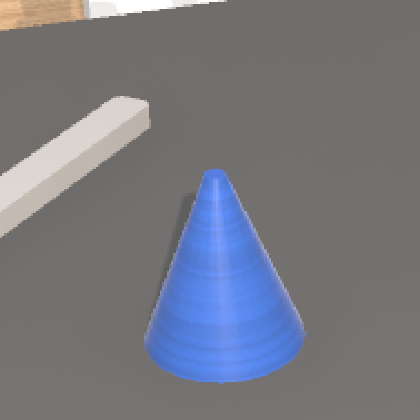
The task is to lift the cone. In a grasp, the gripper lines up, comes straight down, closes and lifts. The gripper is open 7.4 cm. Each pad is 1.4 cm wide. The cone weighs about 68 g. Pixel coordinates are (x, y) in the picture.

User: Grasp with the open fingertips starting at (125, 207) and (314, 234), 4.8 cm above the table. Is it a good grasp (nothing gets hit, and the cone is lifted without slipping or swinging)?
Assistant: Yes.
